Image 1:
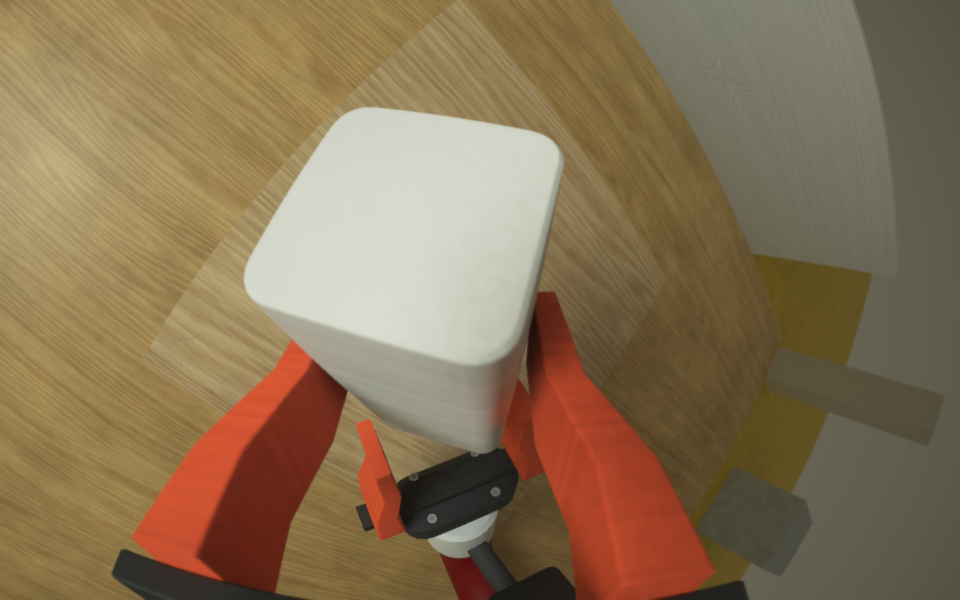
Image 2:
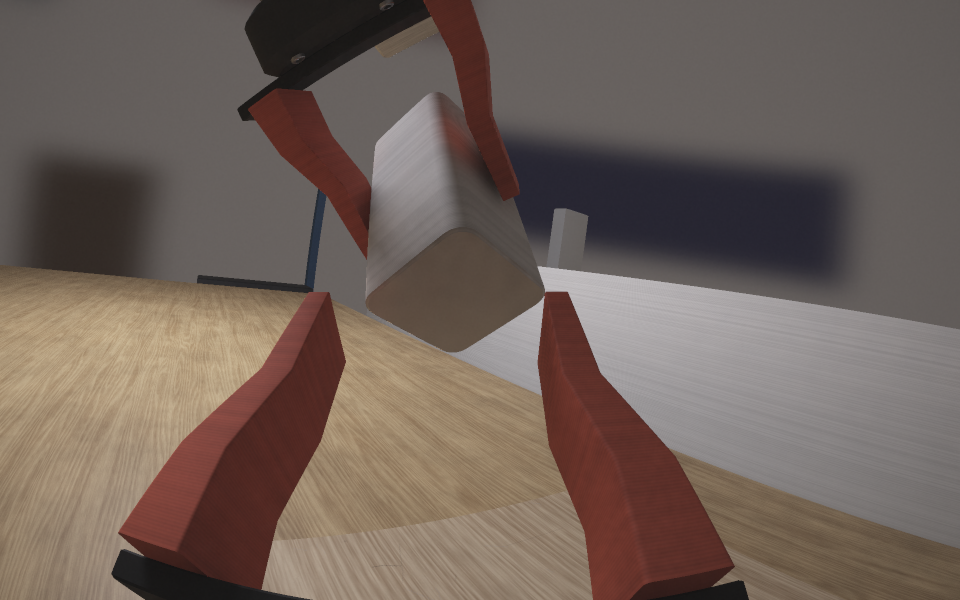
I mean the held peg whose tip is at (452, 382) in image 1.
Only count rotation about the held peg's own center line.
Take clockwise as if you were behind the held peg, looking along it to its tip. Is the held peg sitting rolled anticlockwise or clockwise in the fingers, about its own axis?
Clockwise
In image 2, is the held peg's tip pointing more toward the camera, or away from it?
Toward
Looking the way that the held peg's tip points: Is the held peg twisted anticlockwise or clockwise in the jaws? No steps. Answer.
Clockwise
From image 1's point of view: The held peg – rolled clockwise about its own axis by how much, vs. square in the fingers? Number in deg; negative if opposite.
16
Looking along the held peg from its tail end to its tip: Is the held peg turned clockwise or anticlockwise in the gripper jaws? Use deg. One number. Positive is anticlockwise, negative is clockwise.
-16
